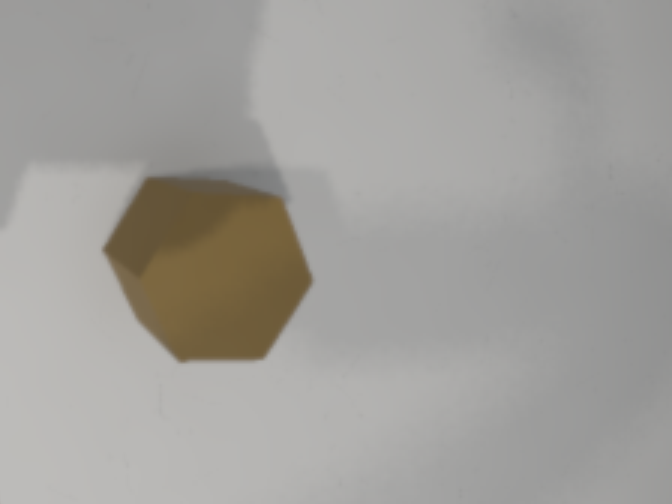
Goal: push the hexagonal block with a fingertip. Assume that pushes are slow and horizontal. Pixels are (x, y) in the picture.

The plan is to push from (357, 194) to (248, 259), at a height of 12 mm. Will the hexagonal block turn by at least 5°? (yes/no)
yes
